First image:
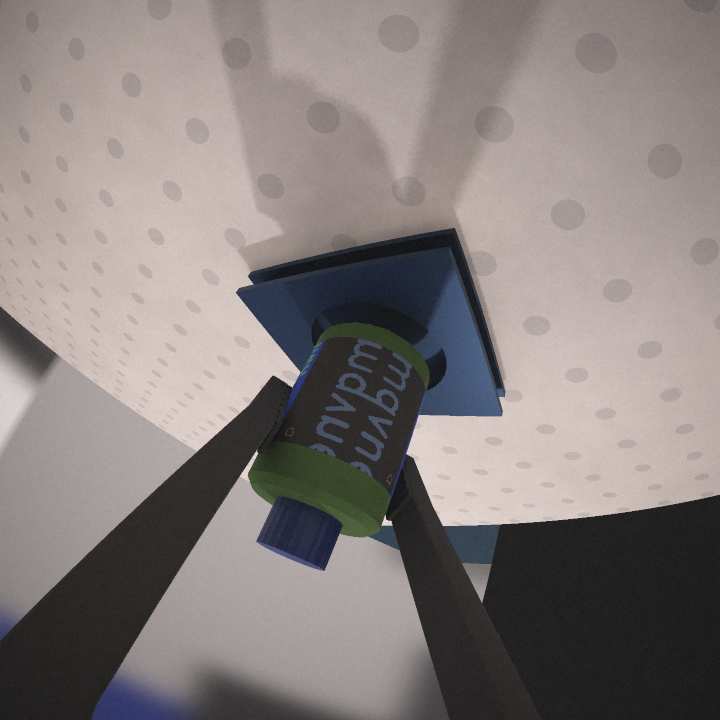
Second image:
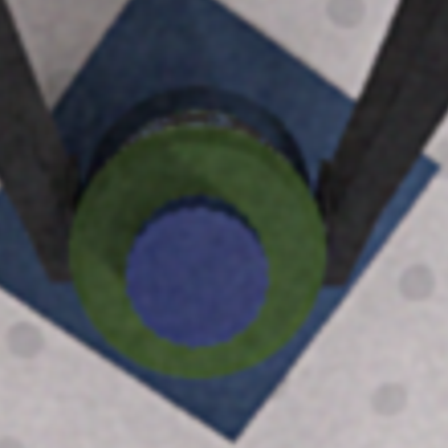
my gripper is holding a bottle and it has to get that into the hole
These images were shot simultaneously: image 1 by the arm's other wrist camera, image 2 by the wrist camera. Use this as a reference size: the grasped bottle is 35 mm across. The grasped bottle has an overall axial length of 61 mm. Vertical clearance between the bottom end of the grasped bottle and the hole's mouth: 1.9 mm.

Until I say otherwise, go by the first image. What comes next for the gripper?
It's lined up and straight, so push it straight in.
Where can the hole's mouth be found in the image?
[376, 354]
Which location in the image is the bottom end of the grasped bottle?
[374, 359]
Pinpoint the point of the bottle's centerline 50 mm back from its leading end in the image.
[307, 515]
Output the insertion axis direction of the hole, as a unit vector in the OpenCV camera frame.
[0.31, -0.77, 0.56]
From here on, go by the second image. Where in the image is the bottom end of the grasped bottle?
[198, 205]
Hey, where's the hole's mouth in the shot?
[198, 201]
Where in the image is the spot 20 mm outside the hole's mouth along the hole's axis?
[201, 218]
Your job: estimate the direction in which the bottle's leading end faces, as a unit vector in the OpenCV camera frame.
[0.00, -0.19, 0.98]
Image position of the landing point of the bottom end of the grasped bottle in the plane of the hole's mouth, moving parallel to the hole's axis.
[198, 203]
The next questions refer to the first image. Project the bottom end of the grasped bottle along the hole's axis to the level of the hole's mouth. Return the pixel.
[376, 354]
